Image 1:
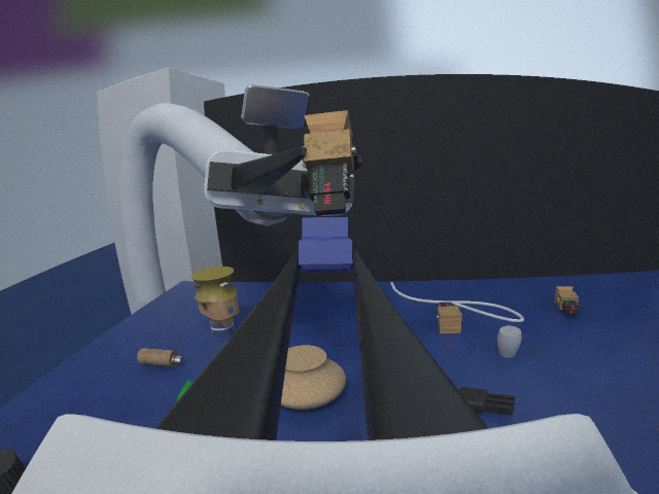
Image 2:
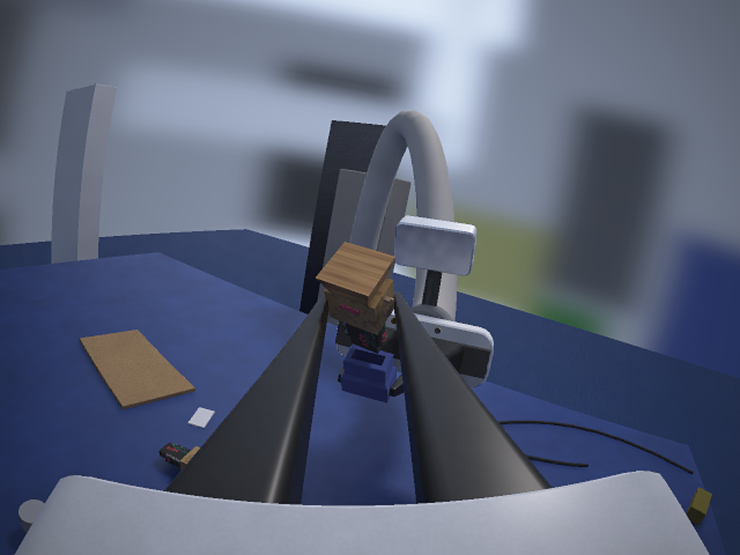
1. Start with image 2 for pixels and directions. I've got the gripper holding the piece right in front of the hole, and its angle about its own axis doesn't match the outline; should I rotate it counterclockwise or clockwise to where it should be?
Rotate it 9° counterclockwise.

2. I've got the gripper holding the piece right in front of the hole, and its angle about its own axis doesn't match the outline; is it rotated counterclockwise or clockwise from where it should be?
It's rotated 9° clockwise from where it should be.

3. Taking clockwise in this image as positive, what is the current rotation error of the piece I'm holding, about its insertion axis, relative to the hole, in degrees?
+9°

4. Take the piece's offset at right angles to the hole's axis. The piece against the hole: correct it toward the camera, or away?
toward the camera

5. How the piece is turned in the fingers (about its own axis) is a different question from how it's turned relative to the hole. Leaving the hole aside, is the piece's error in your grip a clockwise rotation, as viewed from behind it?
Yes

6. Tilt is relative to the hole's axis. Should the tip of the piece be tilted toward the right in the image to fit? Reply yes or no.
no

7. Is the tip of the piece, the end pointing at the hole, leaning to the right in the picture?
Yes

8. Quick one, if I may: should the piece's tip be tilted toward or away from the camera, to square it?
Toward

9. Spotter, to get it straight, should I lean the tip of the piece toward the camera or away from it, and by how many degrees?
Toward the camera, 8°

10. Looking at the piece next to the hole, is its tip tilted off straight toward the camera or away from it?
Its tip is tilted off away from the camera.
